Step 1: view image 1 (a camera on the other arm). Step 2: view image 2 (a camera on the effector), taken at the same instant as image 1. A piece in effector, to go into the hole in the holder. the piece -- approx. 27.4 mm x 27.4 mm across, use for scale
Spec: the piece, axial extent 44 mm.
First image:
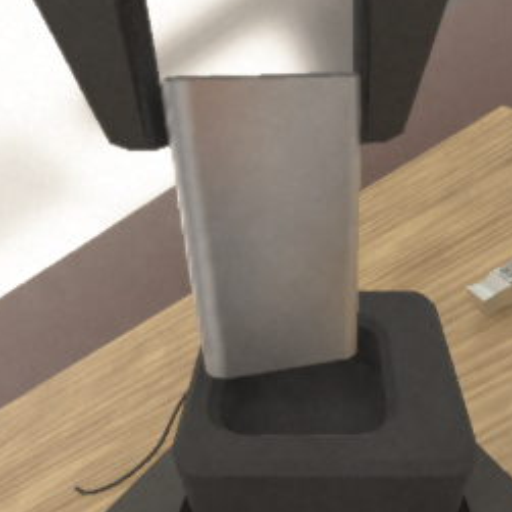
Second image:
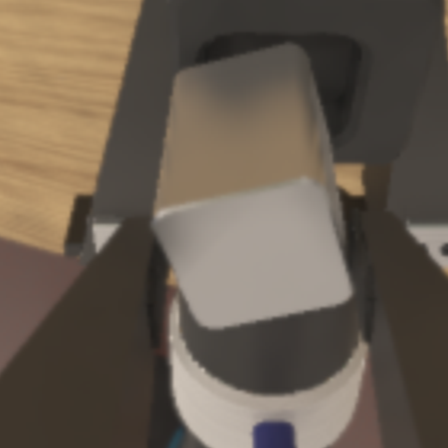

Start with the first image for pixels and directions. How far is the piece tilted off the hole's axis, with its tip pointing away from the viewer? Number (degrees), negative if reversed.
-14

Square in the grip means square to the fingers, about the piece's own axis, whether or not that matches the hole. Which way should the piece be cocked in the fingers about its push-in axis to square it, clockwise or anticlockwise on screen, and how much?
clockwise, 14°

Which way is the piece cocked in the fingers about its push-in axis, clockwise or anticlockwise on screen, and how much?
anticlockwise, 14°

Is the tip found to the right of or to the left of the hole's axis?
left

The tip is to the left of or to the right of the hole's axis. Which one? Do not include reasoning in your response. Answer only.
left

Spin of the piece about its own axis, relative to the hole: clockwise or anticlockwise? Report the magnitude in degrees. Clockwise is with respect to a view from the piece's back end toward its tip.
anticlockwise, 17°

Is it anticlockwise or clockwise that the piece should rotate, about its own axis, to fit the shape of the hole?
clockwise

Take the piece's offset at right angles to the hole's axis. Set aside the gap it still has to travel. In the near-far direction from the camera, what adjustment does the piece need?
Move it nearer the camera.
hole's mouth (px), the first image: (303, 366)
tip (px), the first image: (272, 338)
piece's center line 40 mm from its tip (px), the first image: (254, 108)
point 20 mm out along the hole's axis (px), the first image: (300, 282)
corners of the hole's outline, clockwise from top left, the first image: (235, 318), (376, 317), (391, 427), (212, 428)
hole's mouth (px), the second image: (281, 96)
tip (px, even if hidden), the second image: (253, 111)
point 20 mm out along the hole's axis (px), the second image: (285, 169)
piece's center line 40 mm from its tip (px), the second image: (256, 243)
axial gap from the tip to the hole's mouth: 6.0 mm
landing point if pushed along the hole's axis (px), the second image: (253, 90)
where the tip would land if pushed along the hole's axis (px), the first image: (274, 361)
